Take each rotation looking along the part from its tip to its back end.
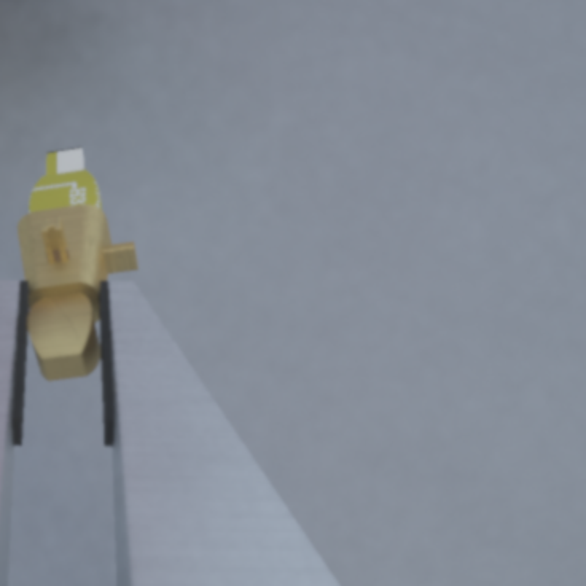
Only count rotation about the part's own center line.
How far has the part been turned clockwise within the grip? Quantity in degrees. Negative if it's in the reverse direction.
11
